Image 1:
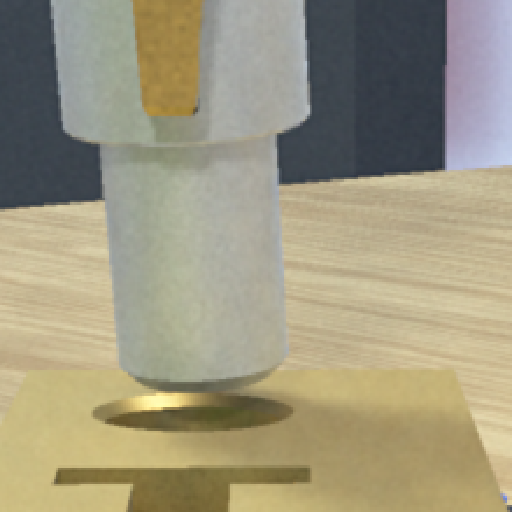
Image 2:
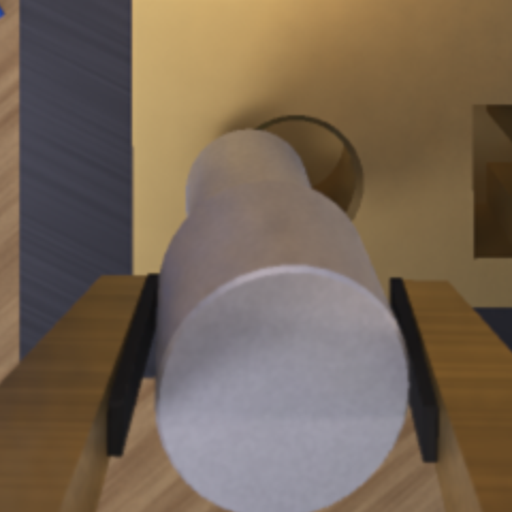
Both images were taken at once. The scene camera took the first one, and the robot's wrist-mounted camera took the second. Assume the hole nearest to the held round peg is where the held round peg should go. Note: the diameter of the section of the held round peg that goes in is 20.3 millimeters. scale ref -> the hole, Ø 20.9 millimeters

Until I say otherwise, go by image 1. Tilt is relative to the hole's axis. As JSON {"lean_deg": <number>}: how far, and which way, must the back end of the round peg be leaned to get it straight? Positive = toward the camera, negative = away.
{"lean_deg": -6}
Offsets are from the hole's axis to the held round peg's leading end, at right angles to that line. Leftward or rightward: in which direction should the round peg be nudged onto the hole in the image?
Leftward
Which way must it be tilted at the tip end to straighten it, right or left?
left
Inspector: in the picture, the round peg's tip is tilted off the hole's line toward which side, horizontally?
Right
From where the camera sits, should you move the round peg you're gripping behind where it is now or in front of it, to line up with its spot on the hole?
In front
